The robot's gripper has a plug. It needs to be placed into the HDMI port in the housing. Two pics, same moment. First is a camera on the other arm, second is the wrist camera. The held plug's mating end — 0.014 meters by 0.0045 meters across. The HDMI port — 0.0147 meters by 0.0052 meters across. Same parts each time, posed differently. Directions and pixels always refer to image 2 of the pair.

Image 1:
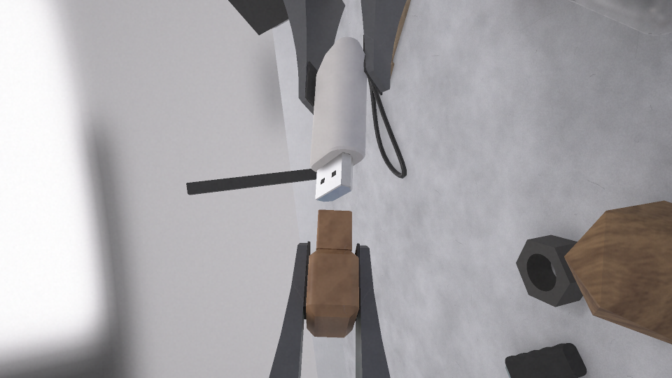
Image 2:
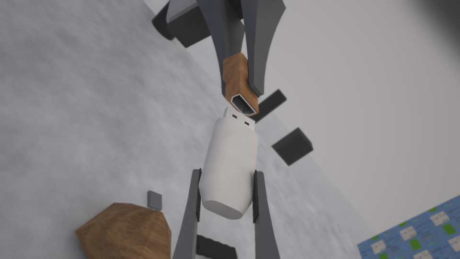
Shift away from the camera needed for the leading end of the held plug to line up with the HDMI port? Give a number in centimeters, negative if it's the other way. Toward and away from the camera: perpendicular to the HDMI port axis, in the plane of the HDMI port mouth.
0.3
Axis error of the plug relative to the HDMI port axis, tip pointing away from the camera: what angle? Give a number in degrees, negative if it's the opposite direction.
11
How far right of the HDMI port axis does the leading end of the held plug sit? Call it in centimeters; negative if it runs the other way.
-0.2
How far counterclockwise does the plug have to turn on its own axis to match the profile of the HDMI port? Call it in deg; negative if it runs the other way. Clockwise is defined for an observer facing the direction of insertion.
-27
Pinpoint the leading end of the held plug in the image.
(239, 116)
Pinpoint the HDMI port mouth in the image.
(242, 105)

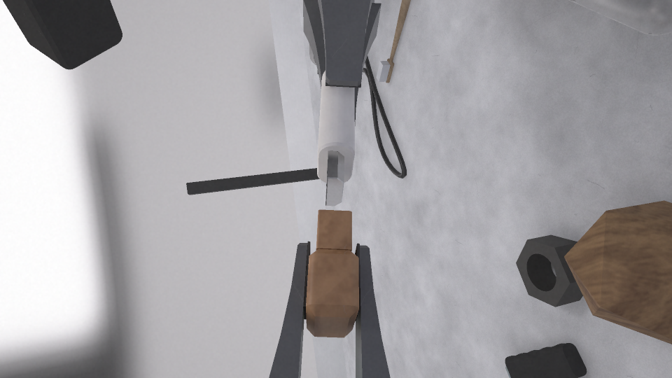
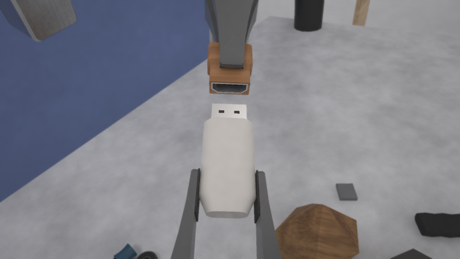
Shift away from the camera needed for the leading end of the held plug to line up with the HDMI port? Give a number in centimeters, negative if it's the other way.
0.0
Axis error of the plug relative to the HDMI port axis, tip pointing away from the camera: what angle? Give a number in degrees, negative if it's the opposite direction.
0
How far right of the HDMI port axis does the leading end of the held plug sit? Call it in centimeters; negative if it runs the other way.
0.0
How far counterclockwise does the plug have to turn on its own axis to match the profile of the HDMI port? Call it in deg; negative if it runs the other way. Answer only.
0
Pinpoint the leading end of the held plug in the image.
(229, 107)
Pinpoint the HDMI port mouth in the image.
(229, 88)

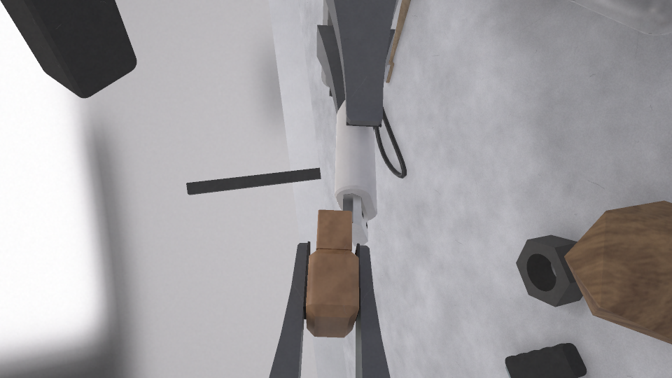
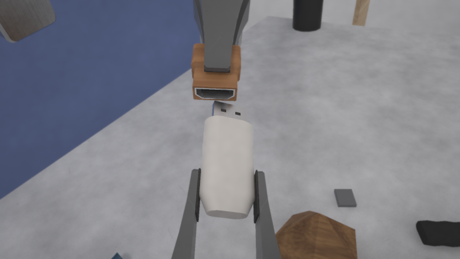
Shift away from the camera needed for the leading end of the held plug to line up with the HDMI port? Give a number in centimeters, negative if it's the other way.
-0.7
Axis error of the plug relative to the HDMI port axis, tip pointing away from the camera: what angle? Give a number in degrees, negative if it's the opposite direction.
0
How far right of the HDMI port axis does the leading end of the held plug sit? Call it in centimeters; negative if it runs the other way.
0.6
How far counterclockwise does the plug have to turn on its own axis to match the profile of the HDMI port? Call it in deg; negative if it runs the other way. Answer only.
17
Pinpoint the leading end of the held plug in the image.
(229, 107)
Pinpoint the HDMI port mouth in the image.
(214, 93)

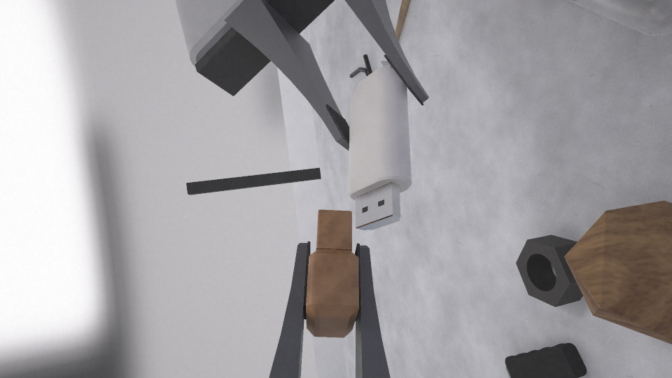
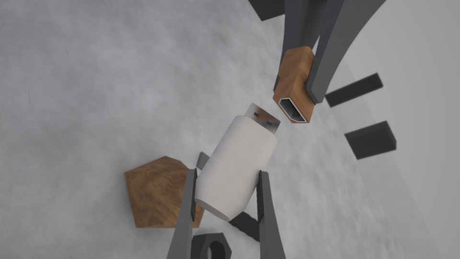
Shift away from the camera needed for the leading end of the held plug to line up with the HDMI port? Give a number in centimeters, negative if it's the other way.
-0.7
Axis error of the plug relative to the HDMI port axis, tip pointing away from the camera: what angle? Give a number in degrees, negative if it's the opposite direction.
8
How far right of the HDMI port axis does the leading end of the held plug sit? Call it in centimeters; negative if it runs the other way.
-1.0
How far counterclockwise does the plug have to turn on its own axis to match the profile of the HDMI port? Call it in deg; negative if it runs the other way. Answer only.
-35
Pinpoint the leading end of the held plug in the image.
(264, 113)
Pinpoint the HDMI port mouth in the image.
(291, 110)
